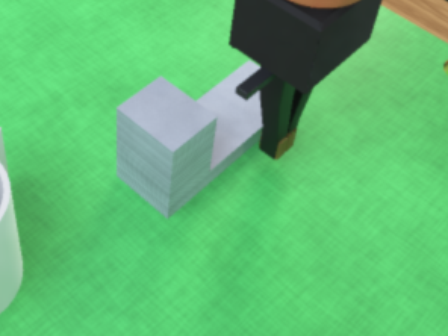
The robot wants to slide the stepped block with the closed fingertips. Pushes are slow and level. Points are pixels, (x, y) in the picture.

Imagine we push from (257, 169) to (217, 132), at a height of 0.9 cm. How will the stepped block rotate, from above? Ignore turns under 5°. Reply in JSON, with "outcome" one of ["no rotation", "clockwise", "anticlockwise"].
{"outcome": "anticlockwise"}
